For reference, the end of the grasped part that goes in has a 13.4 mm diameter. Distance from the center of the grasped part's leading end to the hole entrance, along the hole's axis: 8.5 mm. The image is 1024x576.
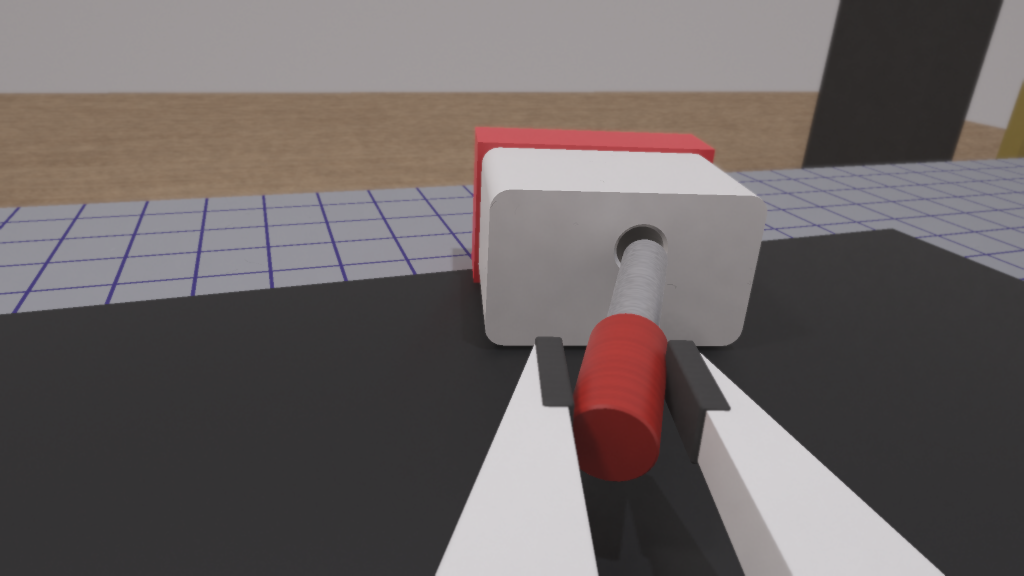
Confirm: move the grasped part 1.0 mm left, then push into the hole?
No. That move goes the wrong way. Tilt the grasped part's rear end 19° right and 3° up in the image, pivoting on its tip. Shift the grasped part 1.0 mm right. Then guide it straight in.

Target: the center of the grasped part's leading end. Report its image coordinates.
(644, 260)

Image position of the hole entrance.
(640, 250)

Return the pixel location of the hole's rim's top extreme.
(642, 227)

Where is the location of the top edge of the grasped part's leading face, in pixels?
(646, 239)

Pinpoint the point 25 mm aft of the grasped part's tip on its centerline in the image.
(637, 299)

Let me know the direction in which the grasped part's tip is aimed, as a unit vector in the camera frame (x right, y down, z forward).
[0.25, -0.46, 0.85]

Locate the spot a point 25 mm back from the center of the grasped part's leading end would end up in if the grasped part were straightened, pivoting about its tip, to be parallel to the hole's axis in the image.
(669, 295)

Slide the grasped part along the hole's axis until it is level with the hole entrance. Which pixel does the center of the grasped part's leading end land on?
(637, 249)

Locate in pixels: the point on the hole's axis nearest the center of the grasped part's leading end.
(648, 260)
